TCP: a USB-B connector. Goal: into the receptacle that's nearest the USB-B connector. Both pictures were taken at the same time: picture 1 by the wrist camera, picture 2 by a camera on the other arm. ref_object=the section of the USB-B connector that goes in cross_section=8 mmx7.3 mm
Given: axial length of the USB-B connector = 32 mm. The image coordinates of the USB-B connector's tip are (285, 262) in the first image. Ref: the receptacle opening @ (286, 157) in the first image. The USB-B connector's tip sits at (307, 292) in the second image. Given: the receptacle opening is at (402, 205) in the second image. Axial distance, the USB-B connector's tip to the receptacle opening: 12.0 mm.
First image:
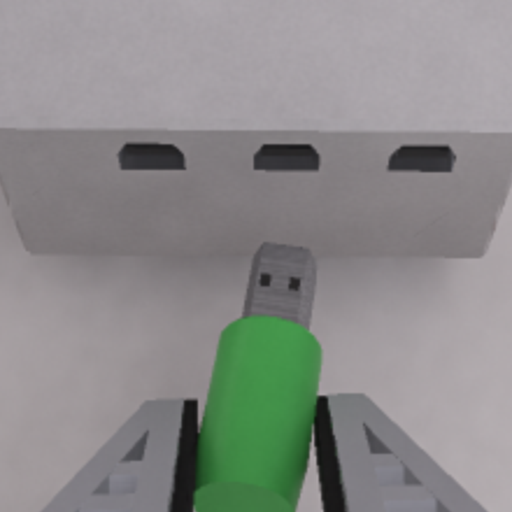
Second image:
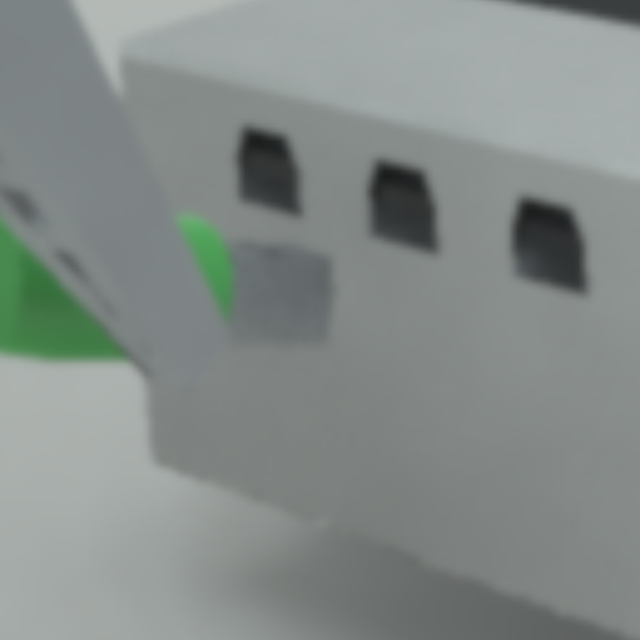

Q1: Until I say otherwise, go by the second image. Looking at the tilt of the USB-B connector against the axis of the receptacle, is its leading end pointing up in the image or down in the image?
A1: down
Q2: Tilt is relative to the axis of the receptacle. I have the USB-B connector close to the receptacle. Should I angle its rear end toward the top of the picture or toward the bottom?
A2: Bottom
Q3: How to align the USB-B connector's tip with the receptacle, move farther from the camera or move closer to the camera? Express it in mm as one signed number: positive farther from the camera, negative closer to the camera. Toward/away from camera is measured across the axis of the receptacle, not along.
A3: -2.1
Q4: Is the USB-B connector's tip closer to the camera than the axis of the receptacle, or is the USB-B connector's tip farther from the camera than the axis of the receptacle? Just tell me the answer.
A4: farther
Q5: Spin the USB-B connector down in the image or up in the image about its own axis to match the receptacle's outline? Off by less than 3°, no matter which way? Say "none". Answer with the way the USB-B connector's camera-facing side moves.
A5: none
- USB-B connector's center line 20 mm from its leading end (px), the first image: (260, 406)
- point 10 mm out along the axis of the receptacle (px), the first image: (286, 233)
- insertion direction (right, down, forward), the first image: [0.00, -0.82, 0.58]
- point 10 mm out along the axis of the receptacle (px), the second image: (321, 237)
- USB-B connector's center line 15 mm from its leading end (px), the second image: (163, 288)
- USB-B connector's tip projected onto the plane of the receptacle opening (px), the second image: (403, 251)
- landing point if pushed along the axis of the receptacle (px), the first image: (285, 172)
